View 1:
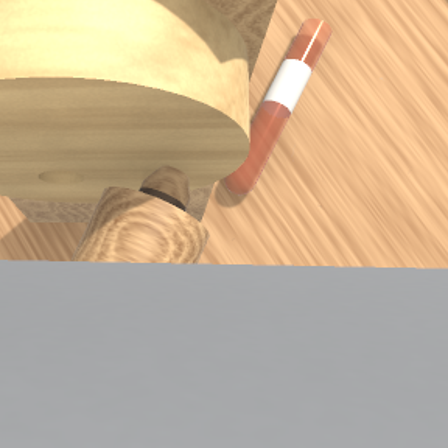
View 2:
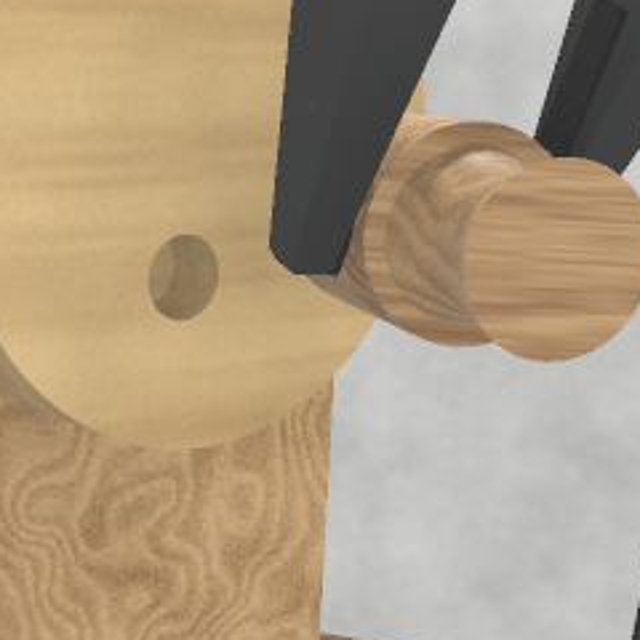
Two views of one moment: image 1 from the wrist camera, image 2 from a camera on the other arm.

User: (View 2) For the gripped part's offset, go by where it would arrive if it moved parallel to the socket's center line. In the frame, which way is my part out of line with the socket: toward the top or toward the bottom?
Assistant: top
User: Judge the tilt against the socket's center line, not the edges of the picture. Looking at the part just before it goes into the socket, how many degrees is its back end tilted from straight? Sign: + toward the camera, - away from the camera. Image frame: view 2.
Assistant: +23.2°
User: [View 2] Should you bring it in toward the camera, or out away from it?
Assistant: In toward the camera
